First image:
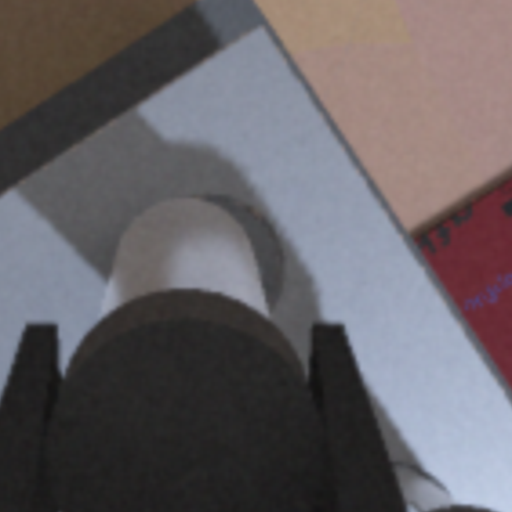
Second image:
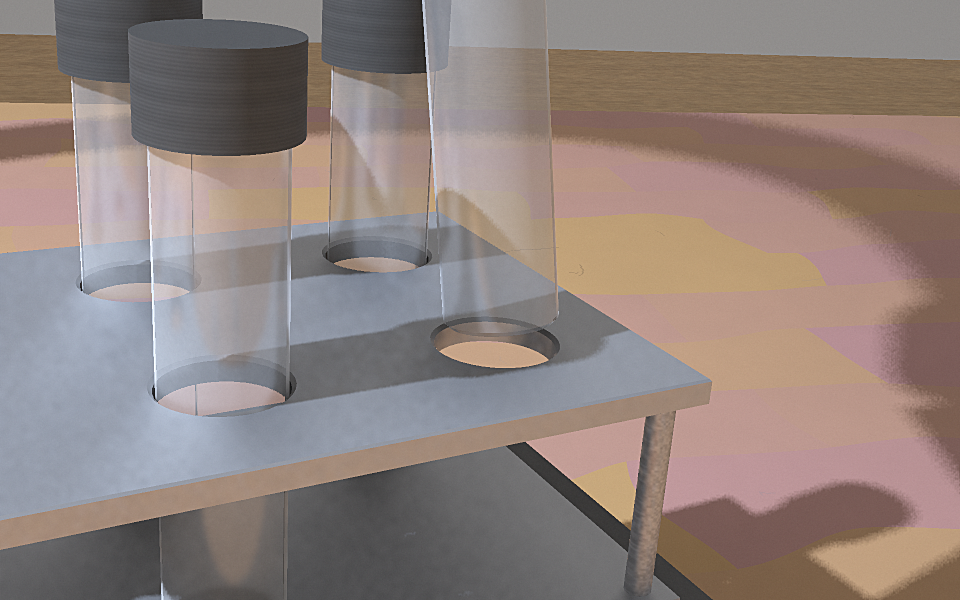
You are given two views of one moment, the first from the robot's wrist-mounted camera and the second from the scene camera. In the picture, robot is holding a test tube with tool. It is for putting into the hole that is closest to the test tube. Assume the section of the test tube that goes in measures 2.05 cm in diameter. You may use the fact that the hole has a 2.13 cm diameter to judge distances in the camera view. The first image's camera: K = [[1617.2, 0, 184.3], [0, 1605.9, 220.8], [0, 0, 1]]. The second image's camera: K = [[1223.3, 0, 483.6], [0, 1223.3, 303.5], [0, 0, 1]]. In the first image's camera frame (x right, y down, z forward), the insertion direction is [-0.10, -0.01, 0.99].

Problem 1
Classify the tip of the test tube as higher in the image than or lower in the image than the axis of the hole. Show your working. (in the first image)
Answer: Tip at (184, 265), hole at (209, 269)
Gap along the axis ≈ 2.1 mm
Pushed straight in, it lands at (183, 265)
Its miss has a component of 4.3 px up in the image
Scale that way ≈ 6.67 px/mm
Offset = 4.3 / 6.67 = 0.6 mm
=> higher
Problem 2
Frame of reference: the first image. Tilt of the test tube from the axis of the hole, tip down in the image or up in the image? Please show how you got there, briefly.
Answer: Tip at (184, 265)
50 mm back along its center line: (184, 338)
If it were straight, that would be at (228, 283)
The difference has a component of 55.5 px down in the image
At about 8.49 px/mm, that's 55.5 / 8.49 = 6.5 mm
Its tail end leans asin(6.5 / 50) = 7° that way, so its tip points up in the image
=> up
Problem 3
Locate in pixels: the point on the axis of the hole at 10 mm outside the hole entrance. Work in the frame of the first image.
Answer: (218, 272)
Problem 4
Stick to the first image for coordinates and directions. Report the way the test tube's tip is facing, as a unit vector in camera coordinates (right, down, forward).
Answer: [0.00, -0.14, 0.99]
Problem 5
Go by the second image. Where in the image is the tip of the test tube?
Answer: (501, 322)
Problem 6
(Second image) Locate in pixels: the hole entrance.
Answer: (495, 341)
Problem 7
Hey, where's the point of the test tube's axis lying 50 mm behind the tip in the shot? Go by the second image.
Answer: (485, 33)
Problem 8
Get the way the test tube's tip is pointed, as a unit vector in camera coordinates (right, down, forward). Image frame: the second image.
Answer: [0.05, 0.97, 0.26]
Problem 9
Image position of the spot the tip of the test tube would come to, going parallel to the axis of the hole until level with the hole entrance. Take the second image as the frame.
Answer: (500, 332)
